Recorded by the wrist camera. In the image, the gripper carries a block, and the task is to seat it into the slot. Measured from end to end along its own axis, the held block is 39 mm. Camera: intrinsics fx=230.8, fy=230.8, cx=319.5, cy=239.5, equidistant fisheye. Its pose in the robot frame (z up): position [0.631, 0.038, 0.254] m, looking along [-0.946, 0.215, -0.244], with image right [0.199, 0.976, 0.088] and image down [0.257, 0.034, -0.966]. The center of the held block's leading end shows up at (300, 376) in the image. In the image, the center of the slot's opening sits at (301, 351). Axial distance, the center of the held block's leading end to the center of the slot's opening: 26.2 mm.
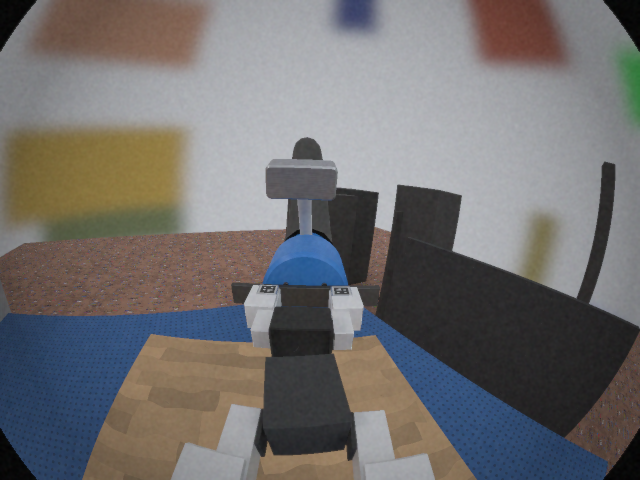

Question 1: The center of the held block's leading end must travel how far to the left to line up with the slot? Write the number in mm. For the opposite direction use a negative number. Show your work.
Leading end at (300, 376), slot at (301, 351)
Gap along the axis ≈ 26.2 mm
Pushed straight in, it lands at (302, 343)
Its miss has a component of 0.9 px to the right
Scale that way ≈ 1.64 px/mm
Offset = 0.9 / 1.64 = 0.5 mm
Final answer: 0.5
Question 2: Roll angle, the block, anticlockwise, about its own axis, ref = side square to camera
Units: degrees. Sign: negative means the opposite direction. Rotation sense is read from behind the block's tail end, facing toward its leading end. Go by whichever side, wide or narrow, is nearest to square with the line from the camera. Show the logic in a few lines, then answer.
Across its leading end, its midline runs from (269, 377) to (331, 373)
Square to the camera, that would run from (270, 378) to (331, 373)
So it's rolled about 2° clockwise
Final answer: -2
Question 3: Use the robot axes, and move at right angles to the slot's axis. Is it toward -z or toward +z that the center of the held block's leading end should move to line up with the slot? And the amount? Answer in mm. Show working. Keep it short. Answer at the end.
Move to the right ≈ -0.6 mm, along [0.17, 0.98, 0.00]
Move away from the viewer ≈ 7.3 mm, along [-0.04, 0.01, -1.00]
z: -0.6 × 0.0 + 7.3 × -1.0 = -7.3 mm
Final answer: 7.3 mm -z
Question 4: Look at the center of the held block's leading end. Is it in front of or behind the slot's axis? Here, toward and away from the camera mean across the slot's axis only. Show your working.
Leading end at (300, 376), slot at (301, 351)
Gap along the axis ≈ 26.2 mm
Pushed straight in, it lands at (302, 343)
Its miss has a component of 8.3 px toward the viewer
Scale that way ≈ 1.14 px/mm
Offset = 8.3 / 1.14 = 7.3 mm
Final answer: In front
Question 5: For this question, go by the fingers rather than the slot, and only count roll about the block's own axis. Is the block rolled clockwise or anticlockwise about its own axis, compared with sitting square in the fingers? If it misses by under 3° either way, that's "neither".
neither
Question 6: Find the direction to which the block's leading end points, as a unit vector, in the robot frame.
[-1.00, 0.05, 0.04]
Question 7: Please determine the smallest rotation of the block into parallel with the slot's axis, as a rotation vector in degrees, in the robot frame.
[0, 0, -7]
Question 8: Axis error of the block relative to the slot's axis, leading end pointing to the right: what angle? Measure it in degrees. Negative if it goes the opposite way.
-7
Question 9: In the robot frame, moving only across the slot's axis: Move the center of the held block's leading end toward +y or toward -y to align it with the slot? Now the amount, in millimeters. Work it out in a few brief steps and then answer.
Move to the right ≈ -0.6 mm, along [0.17, 0.98, 0.00]
Move away from the viewer ≈ 7.3 mm, along [-0.04, 0.01, -1.00]
y: -0.6 × 0.98 + 7.3 × 0.01 = -0.5 mm
Final answer: 0.5 mm -y
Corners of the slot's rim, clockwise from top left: (270, 329), (330, 330), (328, 369), (275, 368)
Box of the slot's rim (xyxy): [270, 329, 330, 369]
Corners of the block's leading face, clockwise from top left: (266, 357), (332, 353), (329, 390), (273, 394)
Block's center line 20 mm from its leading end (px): (304, 407)
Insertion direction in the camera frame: [-0.02, -0.29, 0.96]
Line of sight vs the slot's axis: 45°
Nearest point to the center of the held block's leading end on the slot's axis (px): (299, 384)
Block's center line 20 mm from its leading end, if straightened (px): (299, 407)
